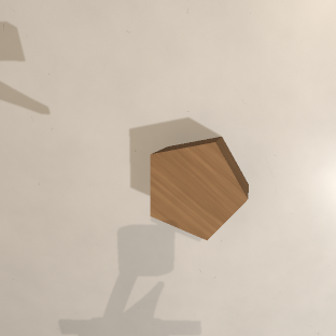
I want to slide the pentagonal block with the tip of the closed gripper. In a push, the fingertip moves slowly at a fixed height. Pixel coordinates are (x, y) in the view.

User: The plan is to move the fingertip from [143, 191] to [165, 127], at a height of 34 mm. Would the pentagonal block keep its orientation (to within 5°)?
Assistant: No
